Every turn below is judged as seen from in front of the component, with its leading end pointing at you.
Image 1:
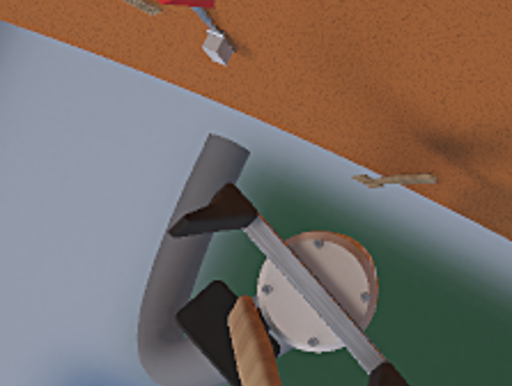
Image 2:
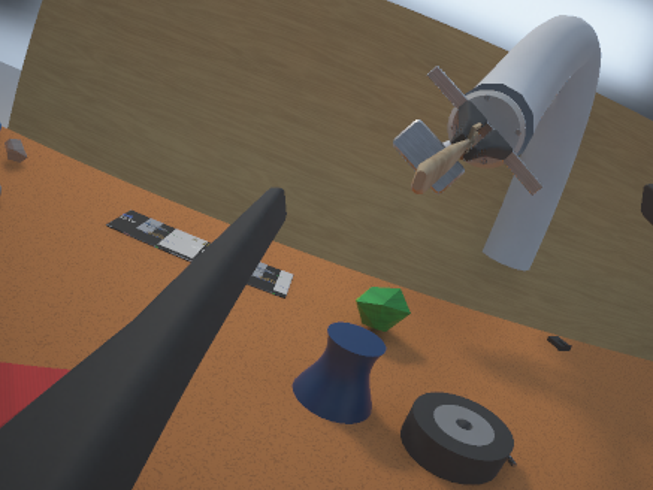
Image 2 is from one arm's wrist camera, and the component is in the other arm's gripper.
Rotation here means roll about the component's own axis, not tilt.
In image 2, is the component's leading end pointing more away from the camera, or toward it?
toward
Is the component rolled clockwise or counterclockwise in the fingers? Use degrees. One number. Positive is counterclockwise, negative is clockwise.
+27
